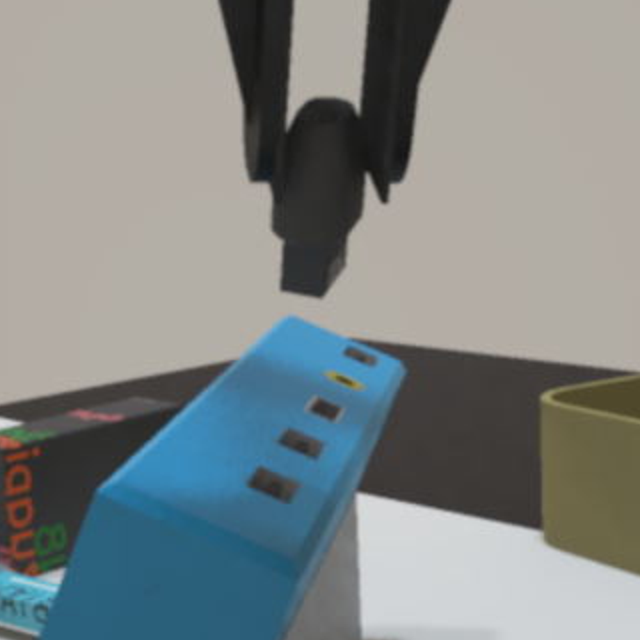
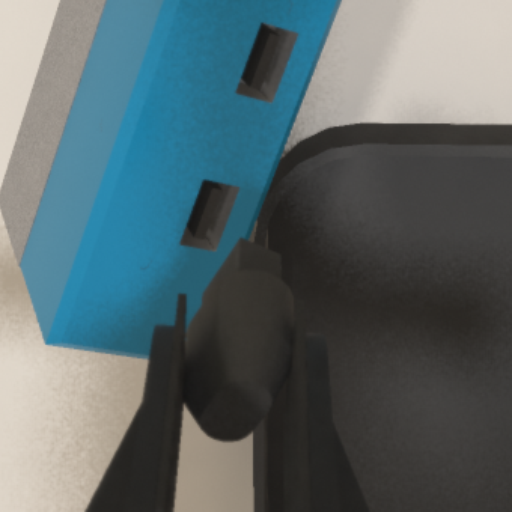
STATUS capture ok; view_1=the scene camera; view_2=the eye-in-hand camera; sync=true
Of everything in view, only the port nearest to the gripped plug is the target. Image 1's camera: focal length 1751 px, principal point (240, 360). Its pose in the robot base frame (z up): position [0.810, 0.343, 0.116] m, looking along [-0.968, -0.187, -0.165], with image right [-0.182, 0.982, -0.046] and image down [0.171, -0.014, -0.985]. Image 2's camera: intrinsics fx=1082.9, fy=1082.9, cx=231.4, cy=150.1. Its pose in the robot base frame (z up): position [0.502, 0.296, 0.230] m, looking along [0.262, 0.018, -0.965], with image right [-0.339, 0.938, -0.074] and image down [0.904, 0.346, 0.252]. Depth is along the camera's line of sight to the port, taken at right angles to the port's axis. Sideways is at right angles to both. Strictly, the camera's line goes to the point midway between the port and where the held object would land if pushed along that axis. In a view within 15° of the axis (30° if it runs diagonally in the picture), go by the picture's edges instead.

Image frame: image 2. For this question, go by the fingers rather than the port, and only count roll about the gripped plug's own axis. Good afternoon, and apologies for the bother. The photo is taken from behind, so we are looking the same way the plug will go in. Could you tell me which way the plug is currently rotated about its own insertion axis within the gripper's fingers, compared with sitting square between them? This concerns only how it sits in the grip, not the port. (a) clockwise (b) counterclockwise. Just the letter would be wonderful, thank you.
a
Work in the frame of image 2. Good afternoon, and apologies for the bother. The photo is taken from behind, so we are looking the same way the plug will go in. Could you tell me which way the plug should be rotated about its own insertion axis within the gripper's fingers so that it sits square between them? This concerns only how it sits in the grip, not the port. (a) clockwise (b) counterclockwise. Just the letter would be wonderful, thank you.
b
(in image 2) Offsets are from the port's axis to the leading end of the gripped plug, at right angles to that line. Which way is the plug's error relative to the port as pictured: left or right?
Left
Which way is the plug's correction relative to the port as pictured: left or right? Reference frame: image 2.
Right
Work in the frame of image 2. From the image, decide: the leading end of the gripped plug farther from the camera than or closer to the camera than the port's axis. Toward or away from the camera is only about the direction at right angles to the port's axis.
Closer
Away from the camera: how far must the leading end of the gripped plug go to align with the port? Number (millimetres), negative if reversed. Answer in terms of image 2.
7
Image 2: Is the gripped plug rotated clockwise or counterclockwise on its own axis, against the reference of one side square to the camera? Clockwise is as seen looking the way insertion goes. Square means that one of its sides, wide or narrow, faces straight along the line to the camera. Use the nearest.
Clockwise
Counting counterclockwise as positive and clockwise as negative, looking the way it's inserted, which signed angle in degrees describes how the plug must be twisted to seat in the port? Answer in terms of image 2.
5°
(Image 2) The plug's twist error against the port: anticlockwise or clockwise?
The twist error is clockwise.
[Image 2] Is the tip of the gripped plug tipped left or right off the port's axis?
Right
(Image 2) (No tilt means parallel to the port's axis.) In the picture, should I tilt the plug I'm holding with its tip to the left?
Yes
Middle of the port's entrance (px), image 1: (273, 484)
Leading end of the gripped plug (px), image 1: (313, 279)
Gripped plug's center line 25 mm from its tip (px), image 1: (324, 118)
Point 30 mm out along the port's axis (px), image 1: (350, 299)
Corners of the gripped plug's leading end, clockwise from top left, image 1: (304, 260), (345, 267), (322, 300), (279, 291)
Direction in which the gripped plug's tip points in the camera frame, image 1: [-0.05, 0.88, 0.47]
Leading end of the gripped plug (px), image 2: (241, 273)
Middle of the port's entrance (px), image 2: (209, 216)
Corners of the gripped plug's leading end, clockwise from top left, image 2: (240, 236), (281, 253), (241, 309), (202, 292)
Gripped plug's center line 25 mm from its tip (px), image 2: (235, 404)
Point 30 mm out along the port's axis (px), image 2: (271, 303)
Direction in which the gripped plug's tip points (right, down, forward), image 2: [0.03, -0.56, 0.83]
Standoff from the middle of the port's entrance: 30 mm
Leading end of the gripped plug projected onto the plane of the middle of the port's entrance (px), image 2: (182, 189)
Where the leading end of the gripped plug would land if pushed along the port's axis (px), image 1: (238, 461)
